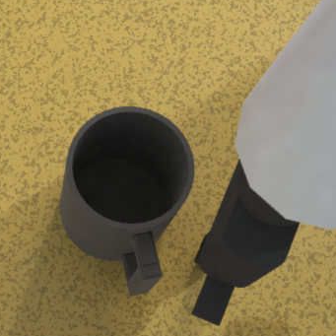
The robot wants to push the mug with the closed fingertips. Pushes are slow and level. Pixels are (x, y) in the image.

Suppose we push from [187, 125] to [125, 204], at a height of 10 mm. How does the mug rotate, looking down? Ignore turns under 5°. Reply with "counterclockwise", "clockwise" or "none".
none
